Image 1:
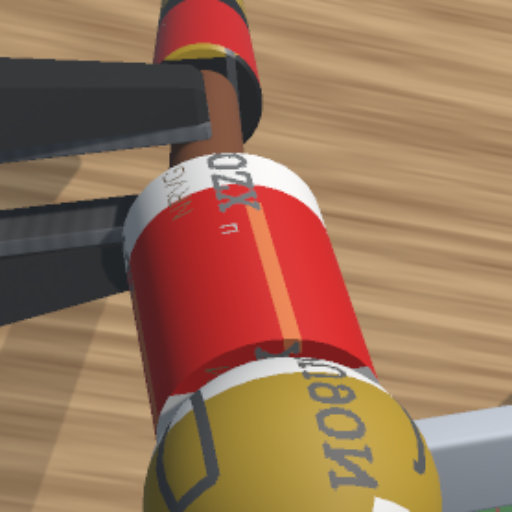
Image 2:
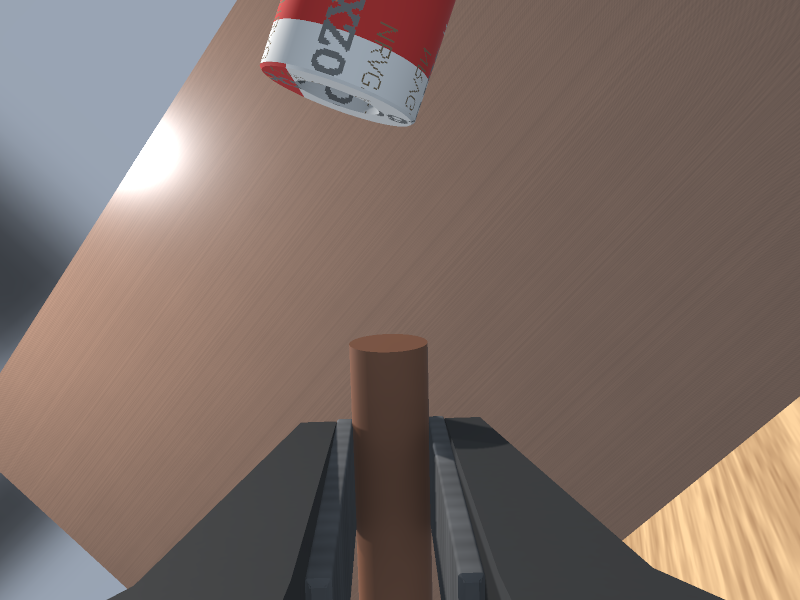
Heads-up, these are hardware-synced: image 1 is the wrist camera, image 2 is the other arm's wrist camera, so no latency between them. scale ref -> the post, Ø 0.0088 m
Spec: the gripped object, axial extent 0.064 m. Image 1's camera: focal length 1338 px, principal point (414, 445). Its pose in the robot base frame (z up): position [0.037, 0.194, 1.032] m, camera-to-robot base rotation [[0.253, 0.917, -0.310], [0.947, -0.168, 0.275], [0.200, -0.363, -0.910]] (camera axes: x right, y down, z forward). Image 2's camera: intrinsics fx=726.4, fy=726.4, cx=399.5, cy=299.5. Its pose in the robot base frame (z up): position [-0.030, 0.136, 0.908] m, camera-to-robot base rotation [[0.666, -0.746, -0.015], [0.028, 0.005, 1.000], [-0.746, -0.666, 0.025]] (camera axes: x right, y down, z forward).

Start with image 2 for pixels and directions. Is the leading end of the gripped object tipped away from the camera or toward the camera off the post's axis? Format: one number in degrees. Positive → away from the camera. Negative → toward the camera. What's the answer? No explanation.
-5
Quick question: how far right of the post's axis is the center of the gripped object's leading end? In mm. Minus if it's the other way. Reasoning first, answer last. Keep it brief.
Leading end at (337, 98), post at (388, 342)
Gap along the axis ≈ 26.7 mm
Pushed straight on, it lands at (347, 340)
Its miss has a component of 41.3 px left
Scale that way ≈ 8.89 px/mm
Offset = 41.3 / 8.89 = 4.6 mm
Final answer: -4.6
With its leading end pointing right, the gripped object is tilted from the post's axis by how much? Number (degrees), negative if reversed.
-20
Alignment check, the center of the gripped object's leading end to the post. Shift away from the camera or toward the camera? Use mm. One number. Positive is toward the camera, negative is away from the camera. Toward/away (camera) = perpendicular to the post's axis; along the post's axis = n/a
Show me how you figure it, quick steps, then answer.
Image 2: leading end at (337, 98), post at (388, 342)
Image 1: leading end at (223, 235), post at (208, 202)
Let g be the gap along the axis, d the offset away from image 2's camera, and s the offset to the right in image 2
s ≈ -4.6 mm
In image 2 it looks 26.3 mm out along the axis: 0.97 g + 0.23 d + 0.01 s = 26.3
In image 1 it looks 1.2 mm across the axis (right is positive): 0.99 d + 0.14 s = 1.2
Solving: g = 26.7 mm, d = 1.9 mm
Final answer: 1.9
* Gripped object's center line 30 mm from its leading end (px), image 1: (288, 488)
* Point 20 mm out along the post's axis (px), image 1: (210, 263)
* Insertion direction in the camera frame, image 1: [-0.14, -0.45, 0.88]
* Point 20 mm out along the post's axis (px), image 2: (383, 160)
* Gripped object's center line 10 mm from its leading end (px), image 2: (367, 7)
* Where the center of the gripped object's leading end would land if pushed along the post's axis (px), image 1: (218, 156)
